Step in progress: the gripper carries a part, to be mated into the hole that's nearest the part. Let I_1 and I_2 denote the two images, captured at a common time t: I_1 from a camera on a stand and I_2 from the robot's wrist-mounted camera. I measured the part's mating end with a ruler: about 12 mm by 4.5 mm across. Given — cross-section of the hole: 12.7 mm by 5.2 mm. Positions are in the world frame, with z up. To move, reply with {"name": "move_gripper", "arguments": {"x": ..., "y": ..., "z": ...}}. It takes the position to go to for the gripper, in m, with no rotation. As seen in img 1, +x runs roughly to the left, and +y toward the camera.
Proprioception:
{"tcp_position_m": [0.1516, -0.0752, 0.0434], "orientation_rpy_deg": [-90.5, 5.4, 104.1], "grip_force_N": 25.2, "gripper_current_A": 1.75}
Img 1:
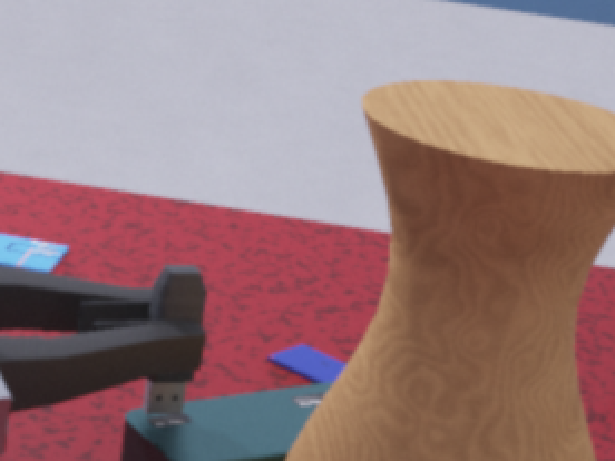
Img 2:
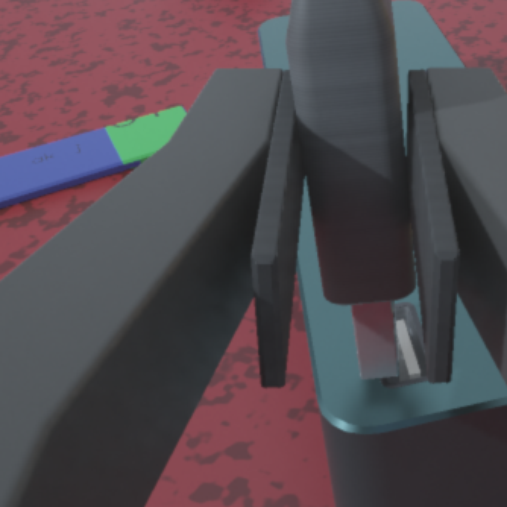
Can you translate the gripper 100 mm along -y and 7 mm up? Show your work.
Now at [0.1516, -0.0752, 0.0434]
Move by [0.0000, -0.1000, 0.0070]
x: 0.1516 + 0.0000 = 0.1516
y: -0.0752 - 0.1000 = -0.1752
z: 0.0434 + 0.0070 = 0.0504
Answer: {"name": "move_gripper", "arguments": {"x": 0.1516, "y": -0.1752, "z": 0.0504}}

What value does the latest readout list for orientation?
[-90.5, 5.4, 104.1]
